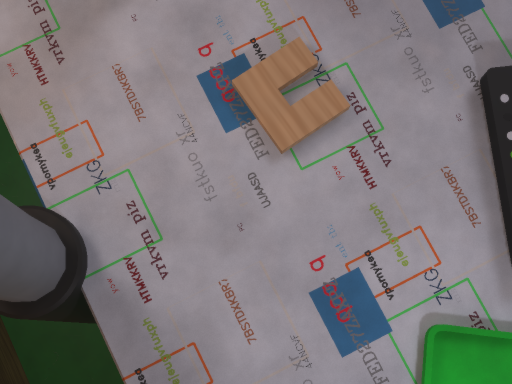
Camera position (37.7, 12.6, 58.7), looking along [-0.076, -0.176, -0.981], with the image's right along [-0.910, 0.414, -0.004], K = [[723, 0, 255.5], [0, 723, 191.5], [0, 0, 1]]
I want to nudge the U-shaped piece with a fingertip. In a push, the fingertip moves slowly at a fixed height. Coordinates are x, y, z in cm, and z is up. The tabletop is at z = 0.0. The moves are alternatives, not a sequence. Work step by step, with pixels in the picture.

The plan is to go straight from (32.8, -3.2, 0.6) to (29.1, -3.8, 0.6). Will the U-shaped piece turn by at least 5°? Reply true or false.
Center of mass: (288, 96)
Path: (234, 132) to (270, 108)
The line of the push goes through the center of mass.
That leaves almost no lever to turn it.
Answer: false

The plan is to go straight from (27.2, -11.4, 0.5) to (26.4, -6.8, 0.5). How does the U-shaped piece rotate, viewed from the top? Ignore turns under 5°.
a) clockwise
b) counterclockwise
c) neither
Center of mass: (288, 96)
Path: (254, 22) to (285, 64)
Looking along the push, its line passes 1.4 cm left of the center of mass.
Pushing on the left turns it clockwise.
Answer: a
